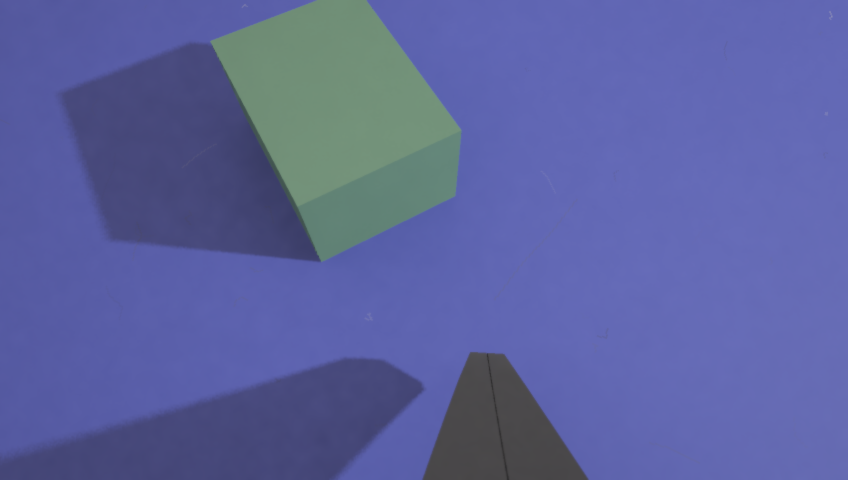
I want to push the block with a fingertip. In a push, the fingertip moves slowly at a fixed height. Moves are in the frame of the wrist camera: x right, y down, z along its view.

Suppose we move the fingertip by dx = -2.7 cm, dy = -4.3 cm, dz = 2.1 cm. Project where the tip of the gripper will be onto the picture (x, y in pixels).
[359, 160]

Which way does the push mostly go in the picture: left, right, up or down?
up

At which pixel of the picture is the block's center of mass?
[338, 122]

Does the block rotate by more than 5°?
No.

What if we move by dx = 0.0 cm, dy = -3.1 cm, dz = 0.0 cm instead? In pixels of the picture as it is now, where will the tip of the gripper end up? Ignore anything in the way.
[485, 209]

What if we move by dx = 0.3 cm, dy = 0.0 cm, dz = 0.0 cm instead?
[499, 366]
